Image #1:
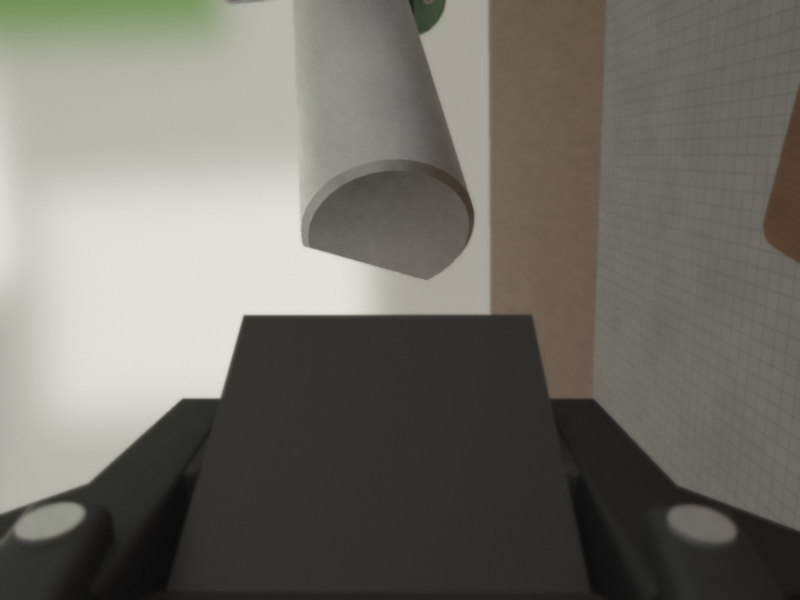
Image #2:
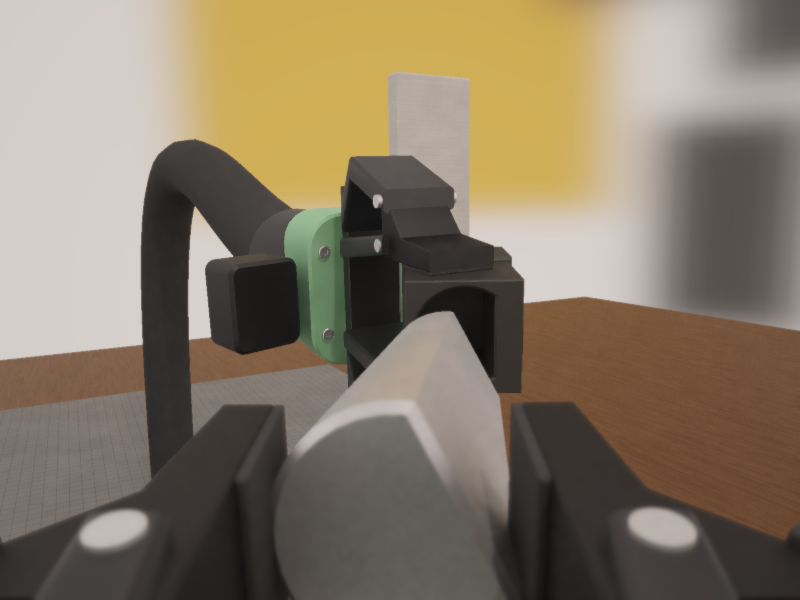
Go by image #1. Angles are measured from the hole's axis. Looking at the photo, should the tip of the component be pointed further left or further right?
It should be pointed further left.
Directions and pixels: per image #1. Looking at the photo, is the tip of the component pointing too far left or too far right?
It's pointing too far right.
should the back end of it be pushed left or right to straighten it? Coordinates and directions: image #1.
right
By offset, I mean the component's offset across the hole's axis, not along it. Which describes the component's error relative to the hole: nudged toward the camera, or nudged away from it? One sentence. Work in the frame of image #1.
It's nudged toward the camera.
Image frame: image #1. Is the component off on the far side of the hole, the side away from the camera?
No
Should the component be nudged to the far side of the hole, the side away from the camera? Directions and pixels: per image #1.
Yes
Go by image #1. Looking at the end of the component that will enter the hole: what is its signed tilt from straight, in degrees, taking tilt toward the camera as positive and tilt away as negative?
-6°
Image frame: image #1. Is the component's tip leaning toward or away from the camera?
It's leaning away from the camera.
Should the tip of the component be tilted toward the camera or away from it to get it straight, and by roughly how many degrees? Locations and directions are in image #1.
Toward the camera, 6°
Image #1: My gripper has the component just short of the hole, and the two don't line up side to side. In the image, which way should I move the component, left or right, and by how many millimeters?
Right, 0.9 mm
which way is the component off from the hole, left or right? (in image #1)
left
